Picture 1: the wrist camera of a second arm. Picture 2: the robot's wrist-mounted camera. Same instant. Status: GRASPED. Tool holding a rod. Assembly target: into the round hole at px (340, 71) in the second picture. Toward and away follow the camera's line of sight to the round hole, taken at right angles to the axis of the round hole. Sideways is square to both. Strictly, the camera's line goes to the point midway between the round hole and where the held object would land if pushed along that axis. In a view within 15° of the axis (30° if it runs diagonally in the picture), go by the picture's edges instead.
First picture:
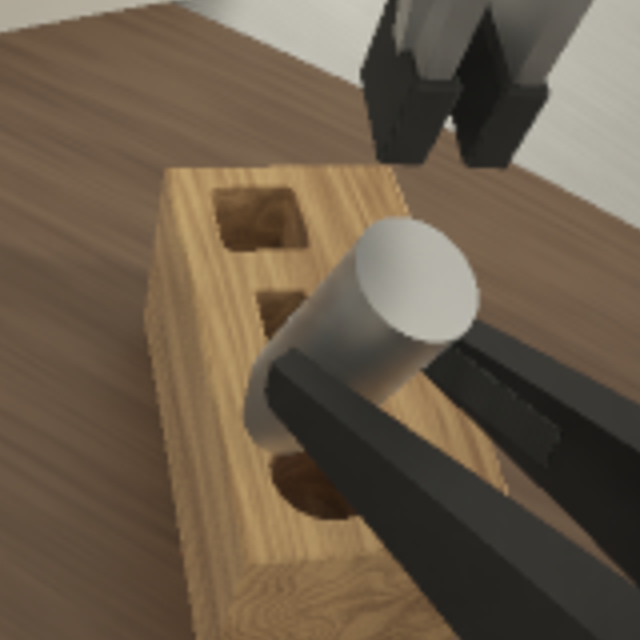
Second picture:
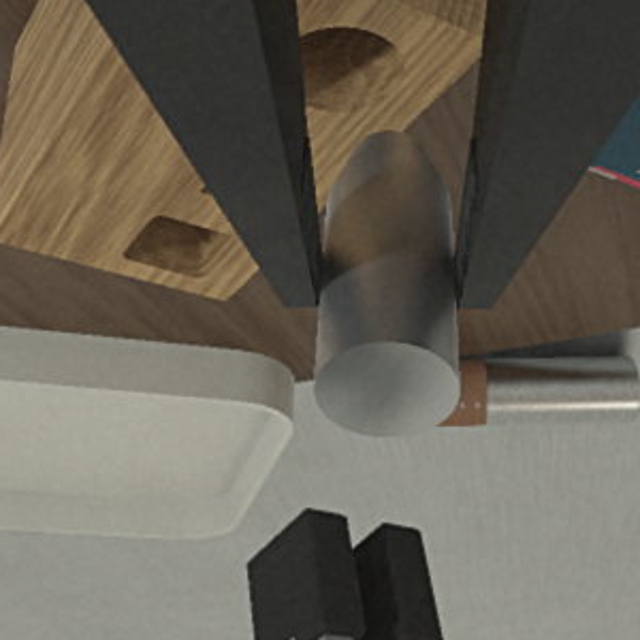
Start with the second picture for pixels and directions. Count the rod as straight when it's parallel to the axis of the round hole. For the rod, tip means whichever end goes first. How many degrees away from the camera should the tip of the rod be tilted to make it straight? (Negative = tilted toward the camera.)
-16°

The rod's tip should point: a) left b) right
a

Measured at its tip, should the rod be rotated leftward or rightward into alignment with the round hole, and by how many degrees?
Leftward, 2°

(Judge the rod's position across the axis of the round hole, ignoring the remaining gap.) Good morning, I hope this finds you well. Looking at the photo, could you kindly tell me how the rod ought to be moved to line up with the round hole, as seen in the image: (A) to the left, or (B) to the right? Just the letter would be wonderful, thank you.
A

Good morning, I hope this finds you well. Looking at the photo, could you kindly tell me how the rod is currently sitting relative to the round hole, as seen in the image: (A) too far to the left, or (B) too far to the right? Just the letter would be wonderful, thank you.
B

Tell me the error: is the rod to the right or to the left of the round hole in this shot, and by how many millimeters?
To the right, 6.8 millimeters

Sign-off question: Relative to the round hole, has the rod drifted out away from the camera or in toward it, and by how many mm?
Out away from the camera, 8.0 mm

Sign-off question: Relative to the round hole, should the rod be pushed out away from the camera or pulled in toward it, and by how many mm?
In toward the camera, 8.0 mm
